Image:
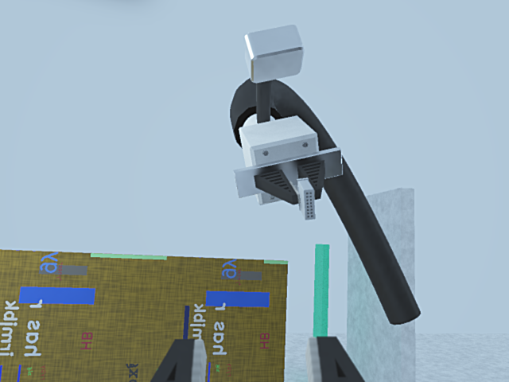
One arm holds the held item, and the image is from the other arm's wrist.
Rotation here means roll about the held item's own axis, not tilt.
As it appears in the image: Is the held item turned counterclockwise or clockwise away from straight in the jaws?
clockwise

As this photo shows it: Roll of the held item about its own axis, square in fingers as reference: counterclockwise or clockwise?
clockwise
